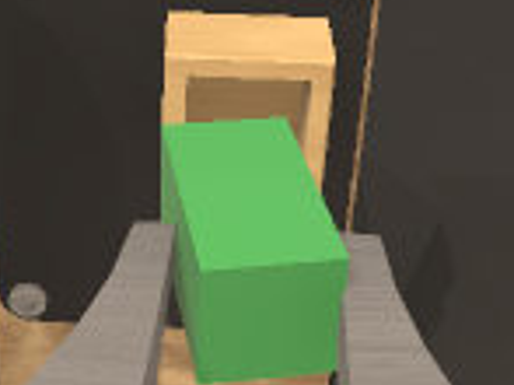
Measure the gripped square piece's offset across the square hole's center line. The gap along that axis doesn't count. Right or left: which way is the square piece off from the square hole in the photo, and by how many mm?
Left, 3.4 mm
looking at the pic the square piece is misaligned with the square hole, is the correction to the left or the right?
to the right
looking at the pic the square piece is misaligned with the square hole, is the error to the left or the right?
to the left
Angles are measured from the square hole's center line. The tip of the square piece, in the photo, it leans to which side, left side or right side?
left
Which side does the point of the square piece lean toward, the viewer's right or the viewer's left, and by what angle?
The viewer's left, 9°
